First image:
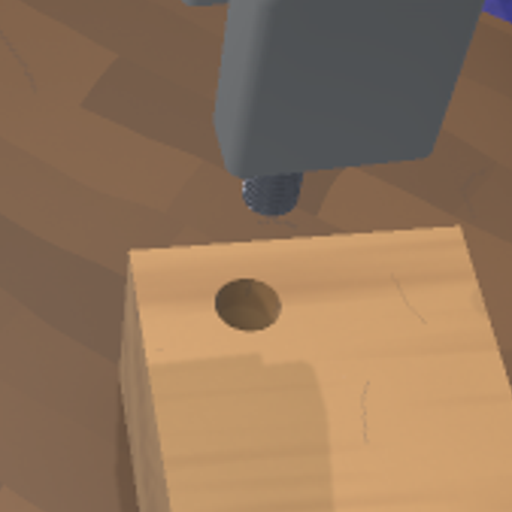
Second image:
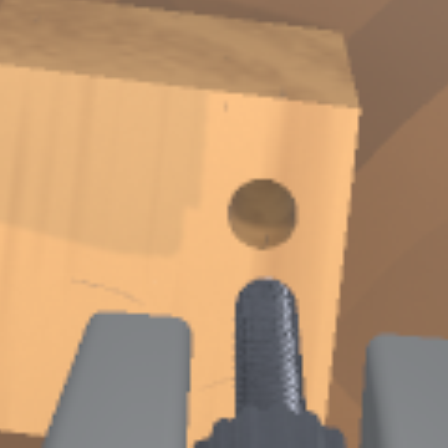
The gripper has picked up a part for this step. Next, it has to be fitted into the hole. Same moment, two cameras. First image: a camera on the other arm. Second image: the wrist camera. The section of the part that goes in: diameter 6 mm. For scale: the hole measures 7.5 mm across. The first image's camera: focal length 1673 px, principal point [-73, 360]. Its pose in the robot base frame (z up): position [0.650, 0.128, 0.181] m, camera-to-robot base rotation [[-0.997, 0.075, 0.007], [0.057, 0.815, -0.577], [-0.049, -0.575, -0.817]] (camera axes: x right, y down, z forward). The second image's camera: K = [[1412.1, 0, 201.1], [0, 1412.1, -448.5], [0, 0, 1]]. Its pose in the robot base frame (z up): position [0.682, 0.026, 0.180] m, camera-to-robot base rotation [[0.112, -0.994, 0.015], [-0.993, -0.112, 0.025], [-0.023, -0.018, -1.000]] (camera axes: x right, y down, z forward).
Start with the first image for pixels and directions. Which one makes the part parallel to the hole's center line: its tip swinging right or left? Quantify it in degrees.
0 deg

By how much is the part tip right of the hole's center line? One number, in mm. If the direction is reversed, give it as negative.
0.3
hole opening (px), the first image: [247, 304]
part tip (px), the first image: [269, 196]
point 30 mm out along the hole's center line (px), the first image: [280, 122]
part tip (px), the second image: [265, 307]
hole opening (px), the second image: [262, 214]
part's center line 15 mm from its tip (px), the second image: [269, 401]
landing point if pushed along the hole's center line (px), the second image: [261, 216]
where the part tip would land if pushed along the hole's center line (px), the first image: [250, 304]
